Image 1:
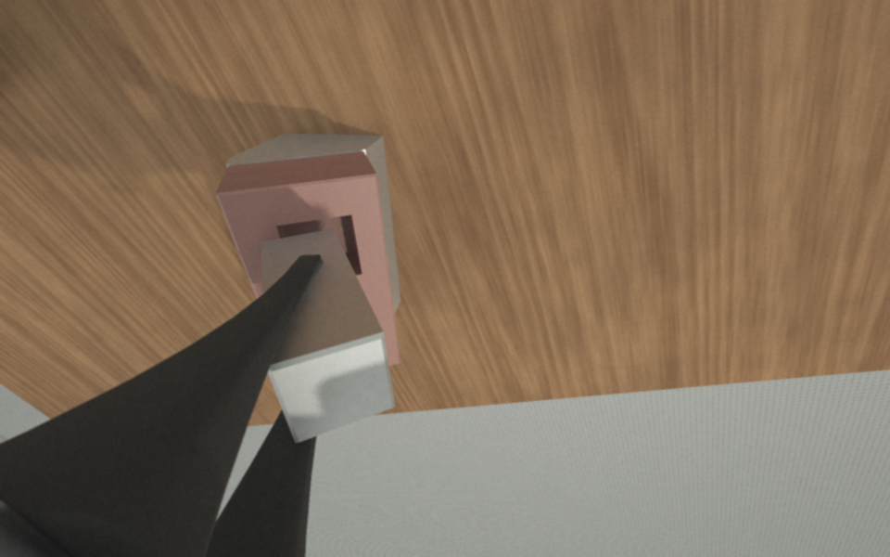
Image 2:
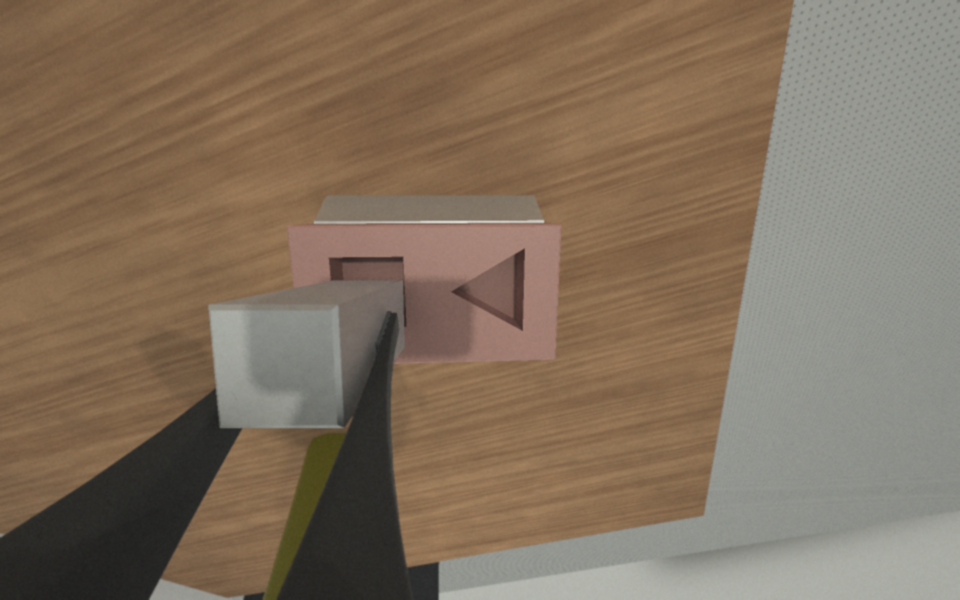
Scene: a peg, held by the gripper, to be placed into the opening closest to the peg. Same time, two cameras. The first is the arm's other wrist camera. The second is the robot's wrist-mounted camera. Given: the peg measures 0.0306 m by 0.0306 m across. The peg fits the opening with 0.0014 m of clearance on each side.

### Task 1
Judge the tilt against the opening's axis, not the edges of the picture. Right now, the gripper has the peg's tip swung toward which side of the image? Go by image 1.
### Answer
Left
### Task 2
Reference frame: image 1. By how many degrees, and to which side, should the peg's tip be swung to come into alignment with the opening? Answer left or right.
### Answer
5 degrees, right
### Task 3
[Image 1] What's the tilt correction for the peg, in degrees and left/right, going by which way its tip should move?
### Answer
5° right
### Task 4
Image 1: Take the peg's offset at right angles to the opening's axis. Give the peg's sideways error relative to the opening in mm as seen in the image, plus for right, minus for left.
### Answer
-8.0 mm
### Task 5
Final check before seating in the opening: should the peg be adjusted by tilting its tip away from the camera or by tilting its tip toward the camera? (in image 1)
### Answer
It should be adjusted by tilting its tip 4° toward the camera.
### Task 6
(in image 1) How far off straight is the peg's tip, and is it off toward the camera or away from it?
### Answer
4°, away from the camera
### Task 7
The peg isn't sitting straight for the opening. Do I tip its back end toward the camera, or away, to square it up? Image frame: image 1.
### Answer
Away
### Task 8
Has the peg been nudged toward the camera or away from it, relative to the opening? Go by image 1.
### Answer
Away from it
